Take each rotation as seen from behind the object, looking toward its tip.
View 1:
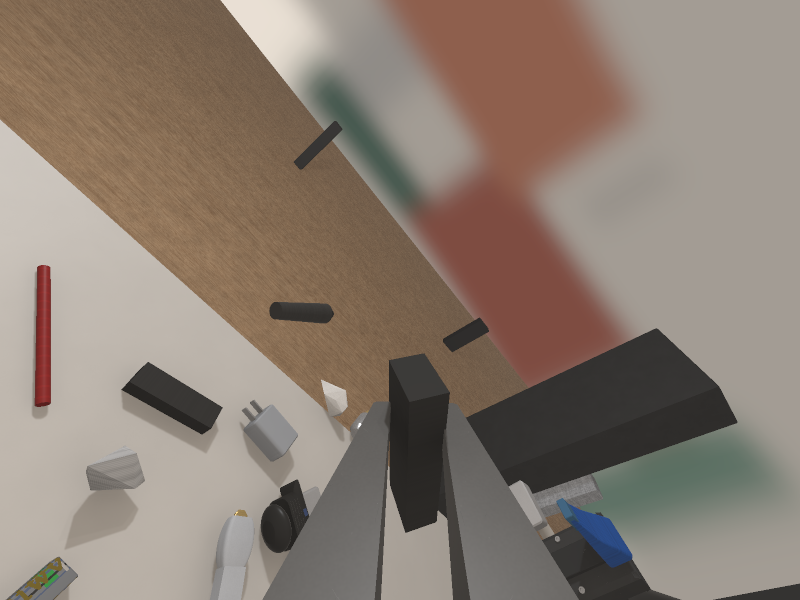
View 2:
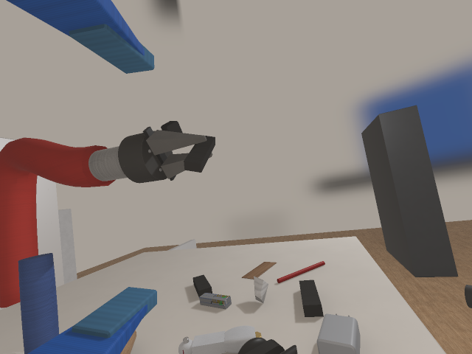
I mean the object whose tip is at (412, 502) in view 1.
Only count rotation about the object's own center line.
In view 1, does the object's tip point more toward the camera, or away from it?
Away
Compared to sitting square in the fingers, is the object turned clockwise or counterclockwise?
Counterclockwise
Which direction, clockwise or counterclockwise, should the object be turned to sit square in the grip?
Clockwise
